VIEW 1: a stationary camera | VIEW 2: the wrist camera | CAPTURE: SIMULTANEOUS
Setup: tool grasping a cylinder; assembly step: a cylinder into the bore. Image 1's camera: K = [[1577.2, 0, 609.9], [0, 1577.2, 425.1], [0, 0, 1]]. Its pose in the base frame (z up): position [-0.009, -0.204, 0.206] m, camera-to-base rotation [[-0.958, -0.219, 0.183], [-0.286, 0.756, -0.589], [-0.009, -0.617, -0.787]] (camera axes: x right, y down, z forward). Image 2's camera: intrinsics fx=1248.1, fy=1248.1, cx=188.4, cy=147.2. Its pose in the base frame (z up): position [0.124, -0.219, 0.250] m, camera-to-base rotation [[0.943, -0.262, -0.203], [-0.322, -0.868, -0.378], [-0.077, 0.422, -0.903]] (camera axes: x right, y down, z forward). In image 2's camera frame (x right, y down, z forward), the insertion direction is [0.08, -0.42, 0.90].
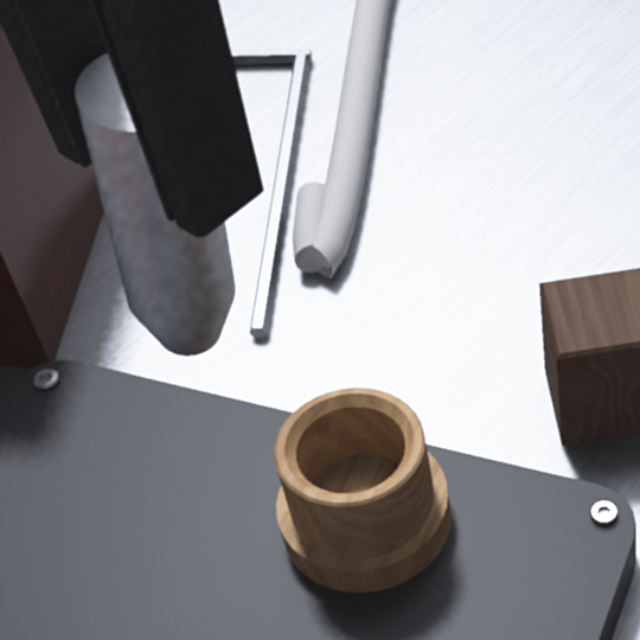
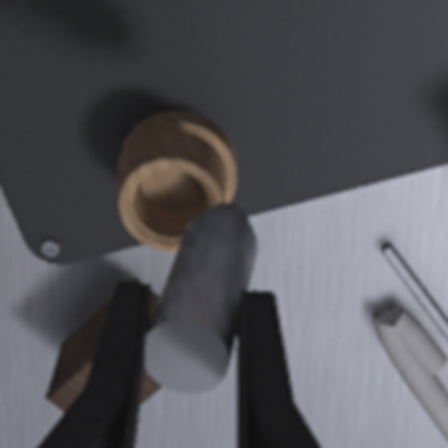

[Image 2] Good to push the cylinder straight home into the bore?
Not yet. Tilt the cylinder's tail end 6° to the right, pivoting on its leading end. Shift the cylinder 11 mm to the left and 13 mm away from the viewer. Then slide it straight in.
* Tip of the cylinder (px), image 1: (190, 332)
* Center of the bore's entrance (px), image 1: (349, 443)
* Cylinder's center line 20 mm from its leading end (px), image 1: (167, 225)
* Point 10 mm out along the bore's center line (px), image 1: (339, 398)
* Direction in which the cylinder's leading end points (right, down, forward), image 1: [-0.09, 0.58, 0.81]
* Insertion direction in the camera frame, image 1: [0.01, 0.62, 0.79]
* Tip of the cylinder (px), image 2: (227, 221)
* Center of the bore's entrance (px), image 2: (170, 206)
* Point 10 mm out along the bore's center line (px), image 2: (166, 230)
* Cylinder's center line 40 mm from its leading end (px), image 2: (186, 352)
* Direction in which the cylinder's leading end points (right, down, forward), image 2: [0.18, -0.44, 0.88]
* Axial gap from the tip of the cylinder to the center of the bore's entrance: 26 mm
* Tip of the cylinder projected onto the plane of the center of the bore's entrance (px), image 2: (233, 158)
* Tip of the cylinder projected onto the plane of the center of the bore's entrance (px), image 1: (230, 454)
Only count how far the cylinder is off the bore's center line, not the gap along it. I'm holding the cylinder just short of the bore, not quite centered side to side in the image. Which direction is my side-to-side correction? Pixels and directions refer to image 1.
Rightward.
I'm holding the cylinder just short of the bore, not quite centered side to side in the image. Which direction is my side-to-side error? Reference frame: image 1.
Leftward.
